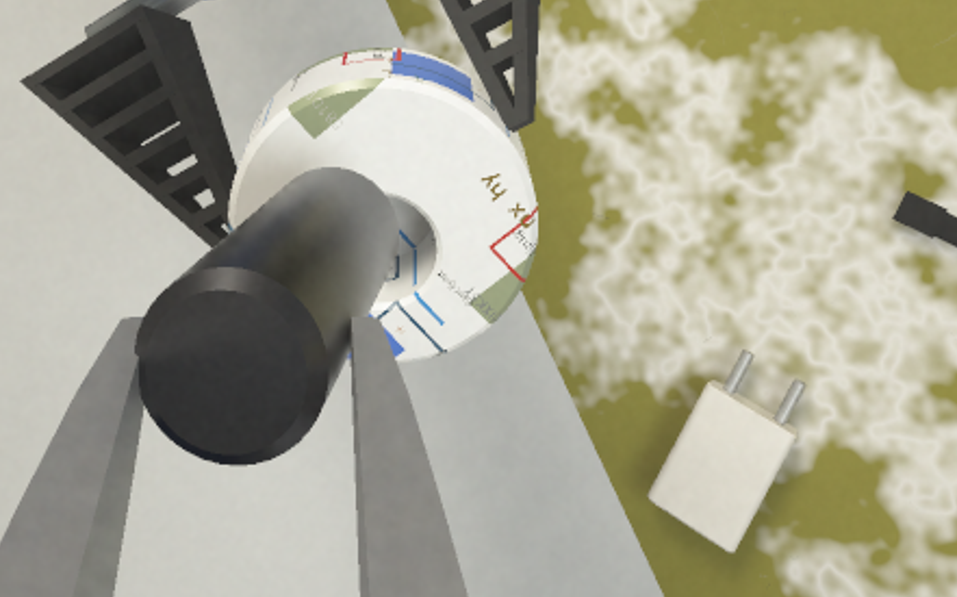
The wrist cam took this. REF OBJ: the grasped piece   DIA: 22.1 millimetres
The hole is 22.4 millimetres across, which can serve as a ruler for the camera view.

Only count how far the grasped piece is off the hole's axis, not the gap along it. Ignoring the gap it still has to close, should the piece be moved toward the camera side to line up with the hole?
No
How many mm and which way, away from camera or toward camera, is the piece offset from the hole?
14.3 mm toward the camera.
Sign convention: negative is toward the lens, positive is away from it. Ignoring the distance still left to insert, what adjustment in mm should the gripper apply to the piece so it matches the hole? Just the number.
14.3
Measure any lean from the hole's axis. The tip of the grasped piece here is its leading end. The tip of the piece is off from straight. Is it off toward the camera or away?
away
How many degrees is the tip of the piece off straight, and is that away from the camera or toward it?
12°, away from the camera
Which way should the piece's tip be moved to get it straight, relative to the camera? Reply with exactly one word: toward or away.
toward
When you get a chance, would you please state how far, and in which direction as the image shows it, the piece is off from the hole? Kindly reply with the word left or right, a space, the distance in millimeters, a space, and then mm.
left 7.8 mm
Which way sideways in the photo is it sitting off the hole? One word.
left
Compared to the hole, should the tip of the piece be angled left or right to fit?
Left.
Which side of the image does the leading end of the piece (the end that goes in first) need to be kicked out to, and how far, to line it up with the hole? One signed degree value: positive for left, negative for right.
7°
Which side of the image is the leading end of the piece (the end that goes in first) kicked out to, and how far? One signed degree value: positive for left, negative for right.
-7°
